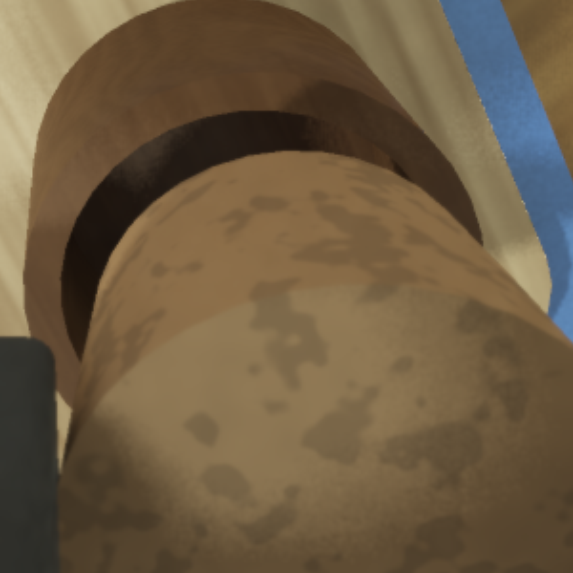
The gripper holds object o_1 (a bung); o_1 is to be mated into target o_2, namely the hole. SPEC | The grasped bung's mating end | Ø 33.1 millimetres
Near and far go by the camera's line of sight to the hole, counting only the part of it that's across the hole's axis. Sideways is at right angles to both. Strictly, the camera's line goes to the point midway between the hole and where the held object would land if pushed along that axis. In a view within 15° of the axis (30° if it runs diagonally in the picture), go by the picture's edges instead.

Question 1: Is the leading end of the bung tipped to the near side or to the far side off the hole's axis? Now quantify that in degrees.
near side, 1°
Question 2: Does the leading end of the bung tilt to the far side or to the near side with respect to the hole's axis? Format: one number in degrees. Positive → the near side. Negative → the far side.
1
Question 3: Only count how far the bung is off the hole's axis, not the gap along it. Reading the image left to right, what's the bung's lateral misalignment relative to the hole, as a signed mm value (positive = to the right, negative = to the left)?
+1.8 mm
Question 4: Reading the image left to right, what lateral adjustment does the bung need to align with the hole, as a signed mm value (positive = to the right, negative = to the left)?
-1.8 mm
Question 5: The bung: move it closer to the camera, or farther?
Farther
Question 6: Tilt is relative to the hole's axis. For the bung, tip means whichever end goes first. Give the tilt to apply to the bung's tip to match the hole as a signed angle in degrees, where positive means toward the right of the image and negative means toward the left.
-2°
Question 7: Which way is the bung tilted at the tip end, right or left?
Right
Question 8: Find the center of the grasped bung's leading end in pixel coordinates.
[287, 331]
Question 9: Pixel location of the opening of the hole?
[250, 290]
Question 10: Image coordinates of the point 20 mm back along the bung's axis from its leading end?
[334, 496]
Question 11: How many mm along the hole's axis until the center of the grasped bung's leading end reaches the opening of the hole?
10.9 mm
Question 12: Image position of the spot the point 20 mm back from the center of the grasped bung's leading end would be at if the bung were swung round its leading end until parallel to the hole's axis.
[343, 489]
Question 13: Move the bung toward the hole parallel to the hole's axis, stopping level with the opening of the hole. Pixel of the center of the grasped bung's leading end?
[266, 269]
